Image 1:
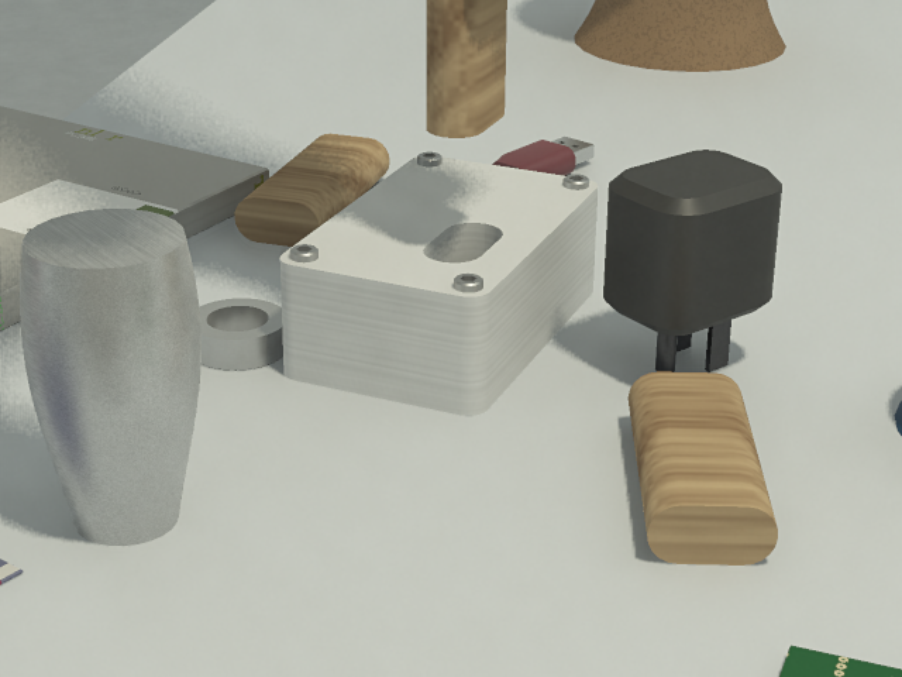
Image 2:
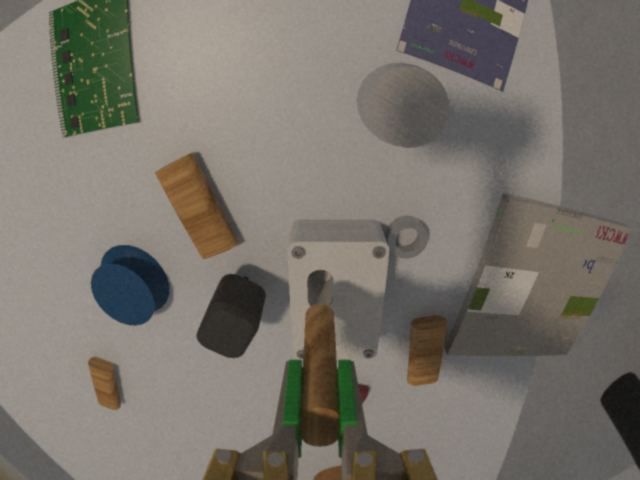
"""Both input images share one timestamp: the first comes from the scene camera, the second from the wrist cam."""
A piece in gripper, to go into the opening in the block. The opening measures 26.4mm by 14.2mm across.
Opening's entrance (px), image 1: (463, 242)
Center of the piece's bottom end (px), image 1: (465, 121)
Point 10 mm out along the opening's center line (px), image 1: (464, 202)
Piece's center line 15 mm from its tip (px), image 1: (466, 57)
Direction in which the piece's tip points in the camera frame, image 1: [-0.01, 0.90, 0.43]
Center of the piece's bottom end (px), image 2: (319, 325)
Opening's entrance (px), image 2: (320, 290)
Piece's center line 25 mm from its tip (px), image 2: (319, 363)
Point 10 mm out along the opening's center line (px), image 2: (320, 301)
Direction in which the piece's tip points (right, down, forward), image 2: [0.00, -0.44, 0.90]
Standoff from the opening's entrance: 30.2 mm
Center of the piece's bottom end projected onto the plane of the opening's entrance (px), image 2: (319, 290)
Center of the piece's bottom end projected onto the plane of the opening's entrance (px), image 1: (464, 242)
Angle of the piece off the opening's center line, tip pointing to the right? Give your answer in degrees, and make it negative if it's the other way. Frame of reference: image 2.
-0.1
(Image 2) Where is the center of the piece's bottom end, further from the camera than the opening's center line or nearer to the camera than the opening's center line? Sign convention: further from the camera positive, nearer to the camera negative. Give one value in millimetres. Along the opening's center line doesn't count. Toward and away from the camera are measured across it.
-0.3
